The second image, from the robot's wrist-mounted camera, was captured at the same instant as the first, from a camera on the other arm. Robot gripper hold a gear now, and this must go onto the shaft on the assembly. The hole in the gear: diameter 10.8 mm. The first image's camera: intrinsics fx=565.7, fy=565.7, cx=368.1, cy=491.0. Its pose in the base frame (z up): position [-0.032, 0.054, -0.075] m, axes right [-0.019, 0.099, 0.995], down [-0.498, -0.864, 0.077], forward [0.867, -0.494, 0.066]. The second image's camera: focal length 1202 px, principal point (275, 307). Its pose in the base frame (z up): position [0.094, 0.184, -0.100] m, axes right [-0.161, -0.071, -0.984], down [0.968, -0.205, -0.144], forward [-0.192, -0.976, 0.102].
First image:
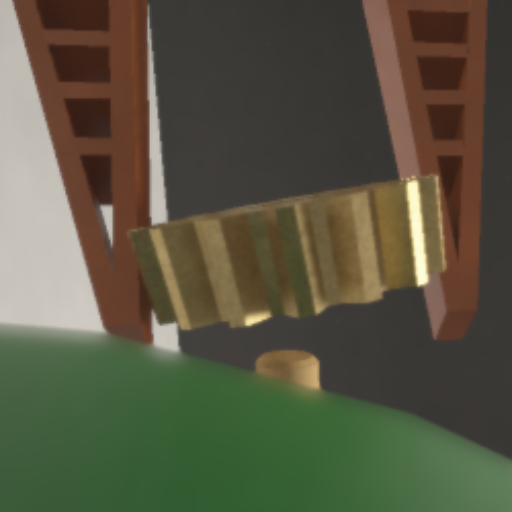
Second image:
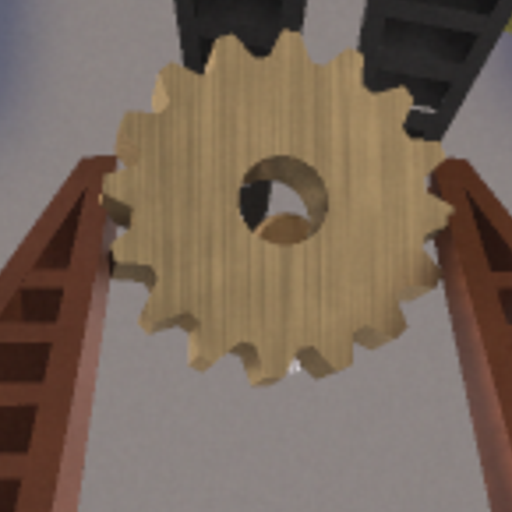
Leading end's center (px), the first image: (301, 287)
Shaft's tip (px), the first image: (286, 355)
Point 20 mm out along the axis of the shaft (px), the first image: (279, 211)
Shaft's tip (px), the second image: (286, 246)
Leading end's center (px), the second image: (267, 221)
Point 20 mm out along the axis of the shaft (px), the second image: (288, 216)
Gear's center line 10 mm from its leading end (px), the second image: (281, 202)
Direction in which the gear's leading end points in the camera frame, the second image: [-0.18, 0.15, 0.97]
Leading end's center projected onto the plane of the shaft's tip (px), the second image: (267, 236)
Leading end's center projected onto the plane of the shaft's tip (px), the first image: (304, 357)
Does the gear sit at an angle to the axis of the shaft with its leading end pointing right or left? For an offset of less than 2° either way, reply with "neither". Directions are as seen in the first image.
Right
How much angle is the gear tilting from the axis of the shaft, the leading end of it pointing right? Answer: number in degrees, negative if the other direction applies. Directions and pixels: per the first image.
+10
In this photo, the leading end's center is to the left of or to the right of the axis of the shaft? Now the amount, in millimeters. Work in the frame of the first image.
3 mm right
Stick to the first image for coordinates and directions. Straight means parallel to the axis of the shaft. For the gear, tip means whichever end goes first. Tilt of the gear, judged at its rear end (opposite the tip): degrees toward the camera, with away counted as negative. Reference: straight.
2°
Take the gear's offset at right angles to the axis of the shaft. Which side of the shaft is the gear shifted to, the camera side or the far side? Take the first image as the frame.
The camera side, 1 mm.
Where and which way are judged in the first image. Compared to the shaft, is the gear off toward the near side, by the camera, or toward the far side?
Toward the near side, 1 mm.
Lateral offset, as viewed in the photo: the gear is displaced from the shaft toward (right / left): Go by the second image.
Left
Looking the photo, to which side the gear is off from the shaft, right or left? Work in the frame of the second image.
Left
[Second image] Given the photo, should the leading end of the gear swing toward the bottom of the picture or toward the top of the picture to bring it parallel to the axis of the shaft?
Up
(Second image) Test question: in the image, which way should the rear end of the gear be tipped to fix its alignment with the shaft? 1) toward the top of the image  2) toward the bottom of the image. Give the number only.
2
